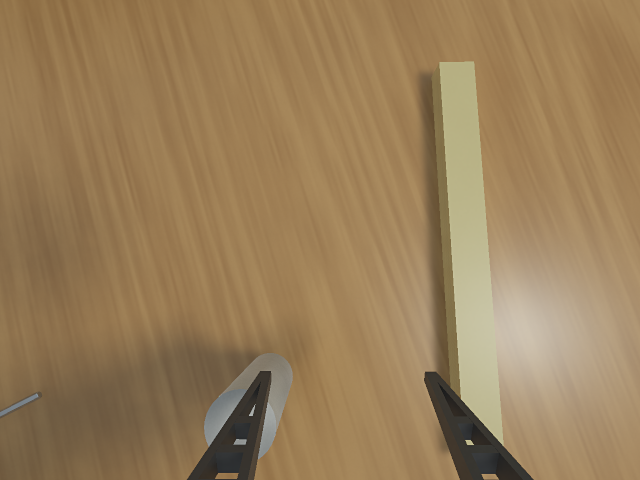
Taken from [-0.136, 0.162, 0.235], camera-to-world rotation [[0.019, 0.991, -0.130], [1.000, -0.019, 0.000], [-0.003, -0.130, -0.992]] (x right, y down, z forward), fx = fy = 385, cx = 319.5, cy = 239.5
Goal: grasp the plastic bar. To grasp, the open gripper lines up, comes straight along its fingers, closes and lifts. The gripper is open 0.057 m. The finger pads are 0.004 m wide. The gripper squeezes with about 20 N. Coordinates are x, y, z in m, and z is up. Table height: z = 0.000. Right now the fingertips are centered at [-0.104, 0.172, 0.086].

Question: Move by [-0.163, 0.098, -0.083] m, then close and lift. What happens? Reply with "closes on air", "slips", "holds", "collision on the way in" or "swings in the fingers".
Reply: collision on the way in
